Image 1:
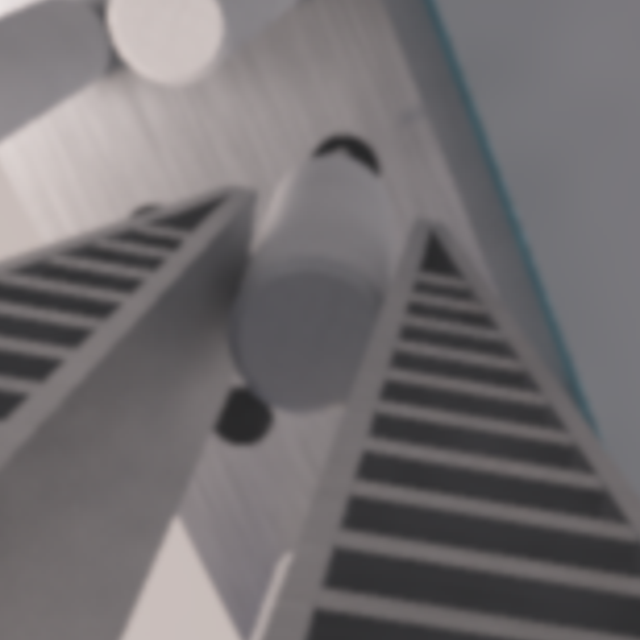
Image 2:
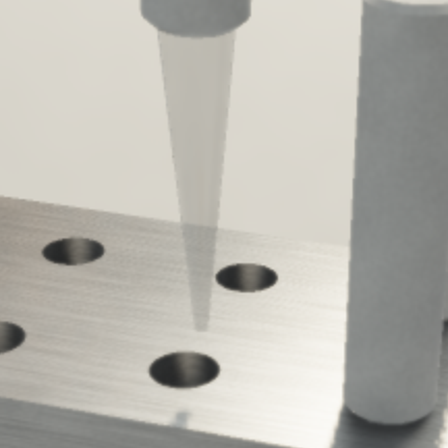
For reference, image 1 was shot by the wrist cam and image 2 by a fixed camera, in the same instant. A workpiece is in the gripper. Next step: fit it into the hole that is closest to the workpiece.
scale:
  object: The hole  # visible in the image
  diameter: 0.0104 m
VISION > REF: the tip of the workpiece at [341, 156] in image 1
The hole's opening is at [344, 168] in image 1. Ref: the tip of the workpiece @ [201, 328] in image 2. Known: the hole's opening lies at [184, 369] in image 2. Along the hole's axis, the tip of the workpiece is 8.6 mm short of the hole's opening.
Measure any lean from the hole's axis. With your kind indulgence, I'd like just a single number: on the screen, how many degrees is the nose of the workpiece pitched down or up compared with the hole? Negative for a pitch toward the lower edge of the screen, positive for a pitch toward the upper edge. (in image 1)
-3.8°
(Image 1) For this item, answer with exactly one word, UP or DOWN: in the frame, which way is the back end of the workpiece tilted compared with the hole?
UP
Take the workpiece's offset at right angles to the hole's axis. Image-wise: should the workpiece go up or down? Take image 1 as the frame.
Down
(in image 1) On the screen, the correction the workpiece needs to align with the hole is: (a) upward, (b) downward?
(b) downward
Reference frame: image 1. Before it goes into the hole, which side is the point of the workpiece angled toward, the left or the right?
It's angled toward the left.
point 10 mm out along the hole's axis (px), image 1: [336, 184]
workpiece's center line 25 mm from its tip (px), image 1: [337, 183]
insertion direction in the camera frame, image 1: [0.00, -0.39, 0.92]
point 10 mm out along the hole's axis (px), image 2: [184, 309]
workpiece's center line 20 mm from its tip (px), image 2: [199, 206]
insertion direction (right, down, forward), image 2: [-0.06, 0.89, 0.45]
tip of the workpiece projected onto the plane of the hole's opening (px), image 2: [201, 380]
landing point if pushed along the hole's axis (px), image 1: [348, 143]
